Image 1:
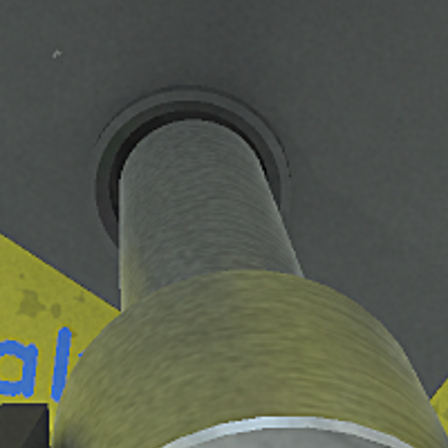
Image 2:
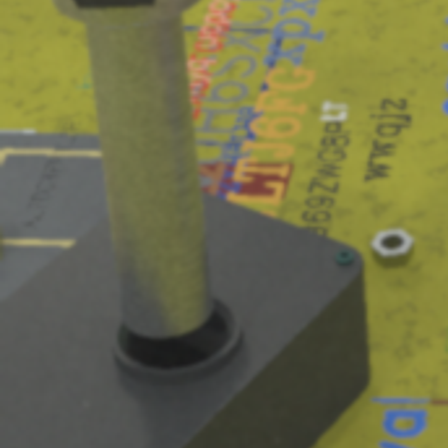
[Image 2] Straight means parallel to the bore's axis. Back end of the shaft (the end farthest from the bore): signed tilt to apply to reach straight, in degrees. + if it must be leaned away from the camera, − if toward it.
-5°

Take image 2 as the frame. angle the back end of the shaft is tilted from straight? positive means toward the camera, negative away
-5°

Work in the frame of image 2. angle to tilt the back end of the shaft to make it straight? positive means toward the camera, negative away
+5°

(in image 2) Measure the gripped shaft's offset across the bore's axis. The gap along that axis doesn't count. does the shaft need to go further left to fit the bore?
no

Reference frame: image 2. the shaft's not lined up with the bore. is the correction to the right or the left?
to the right

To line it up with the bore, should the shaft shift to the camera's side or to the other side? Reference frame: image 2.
the camera's side

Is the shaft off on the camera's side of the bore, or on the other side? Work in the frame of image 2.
the other side
